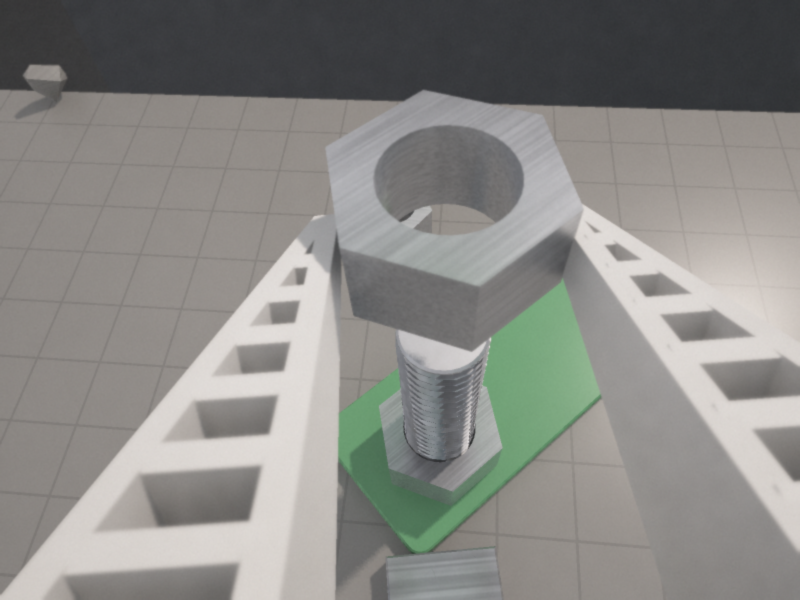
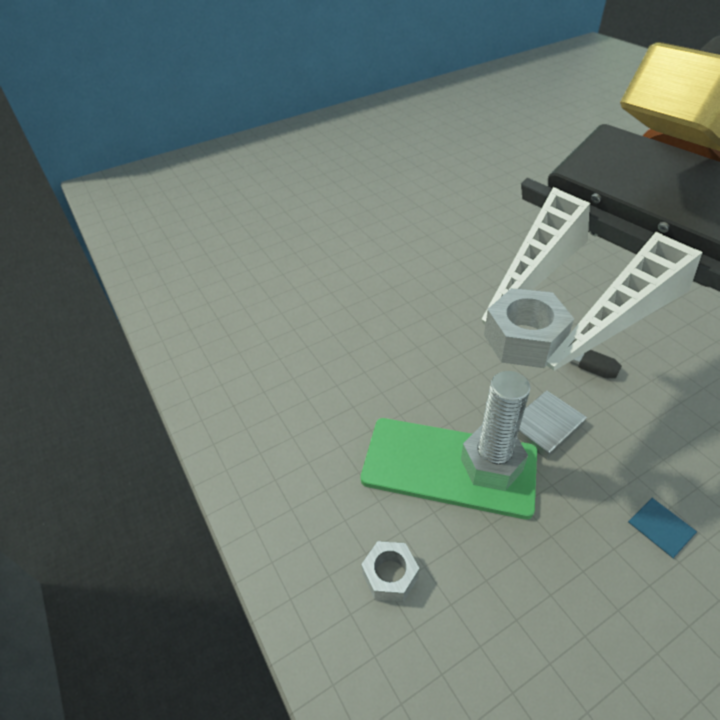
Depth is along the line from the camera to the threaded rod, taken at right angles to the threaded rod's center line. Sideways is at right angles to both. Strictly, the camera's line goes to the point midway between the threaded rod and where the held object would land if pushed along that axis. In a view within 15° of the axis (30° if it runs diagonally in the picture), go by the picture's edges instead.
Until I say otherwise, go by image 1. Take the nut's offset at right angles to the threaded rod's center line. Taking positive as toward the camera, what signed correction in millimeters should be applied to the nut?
-2.0 mm
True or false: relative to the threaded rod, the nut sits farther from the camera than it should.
False
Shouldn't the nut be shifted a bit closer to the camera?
No
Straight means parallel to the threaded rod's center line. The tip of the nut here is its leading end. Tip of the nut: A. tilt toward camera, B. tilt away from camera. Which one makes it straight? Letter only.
B
